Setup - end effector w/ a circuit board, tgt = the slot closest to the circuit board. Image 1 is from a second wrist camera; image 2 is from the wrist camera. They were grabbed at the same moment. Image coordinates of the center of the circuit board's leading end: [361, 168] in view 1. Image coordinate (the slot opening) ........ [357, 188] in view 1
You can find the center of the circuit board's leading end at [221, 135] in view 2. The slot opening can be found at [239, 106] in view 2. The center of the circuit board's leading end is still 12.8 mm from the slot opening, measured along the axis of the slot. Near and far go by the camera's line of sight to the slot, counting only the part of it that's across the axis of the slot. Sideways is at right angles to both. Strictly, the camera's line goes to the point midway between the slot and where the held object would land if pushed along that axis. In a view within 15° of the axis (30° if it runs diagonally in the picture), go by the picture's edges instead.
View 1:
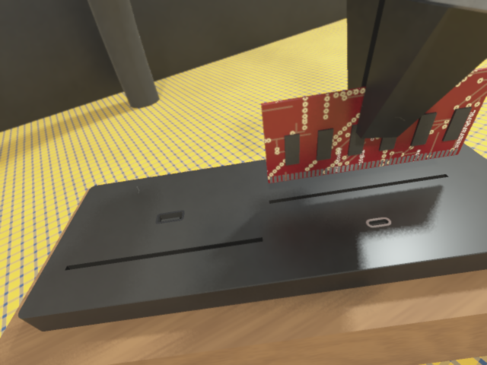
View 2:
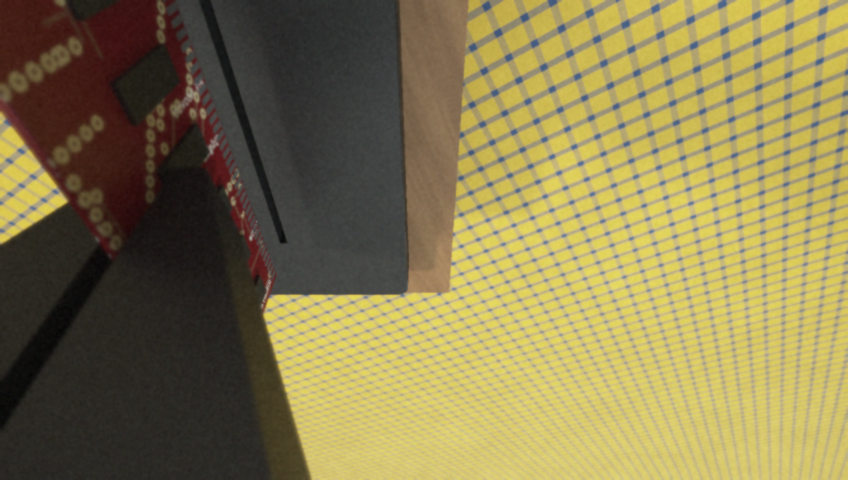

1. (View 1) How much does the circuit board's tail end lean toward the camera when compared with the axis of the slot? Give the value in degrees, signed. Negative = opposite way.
0

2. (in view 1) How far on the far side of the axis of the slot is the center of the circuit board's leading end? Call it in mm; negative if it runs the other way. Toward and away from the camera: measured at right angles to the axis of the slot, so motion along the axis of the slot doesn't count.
0.3

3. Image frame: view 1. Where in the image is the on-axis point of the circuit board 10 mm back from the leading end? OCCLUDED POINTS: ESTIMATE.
[365, 150]

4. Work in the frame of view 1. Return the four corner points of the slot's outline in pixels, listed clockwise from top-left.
[271, 200], [442, 174], [445, 177], [272, 203]

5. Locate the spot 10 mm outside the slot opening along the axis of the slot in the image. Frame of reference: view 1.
[360, 173]

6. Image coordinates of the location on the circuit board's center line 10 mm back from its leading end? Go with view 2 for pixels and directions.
[204, 162]

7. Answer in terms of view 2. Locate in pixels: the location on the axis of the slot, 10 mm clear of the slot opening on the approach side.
[225, 128]

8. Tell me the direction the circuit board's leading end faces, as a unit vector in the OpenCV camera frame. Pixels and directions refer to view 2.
[0.00, -0.70, 0.72]

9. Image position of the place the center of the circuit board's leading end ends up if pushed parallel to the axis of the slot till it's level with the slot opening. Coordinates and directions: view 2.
[240, 107]

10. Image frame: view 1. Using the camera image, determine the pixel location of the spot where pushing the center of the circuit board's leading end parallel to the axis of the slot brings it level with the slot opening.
[357, 188]

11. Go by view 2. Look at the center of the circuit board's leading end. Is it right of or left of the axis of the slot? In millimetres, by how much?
Right, 0.3 mm

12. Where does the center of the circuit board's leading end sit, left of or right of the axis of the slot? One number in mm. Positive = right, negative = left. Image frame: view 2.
0.3
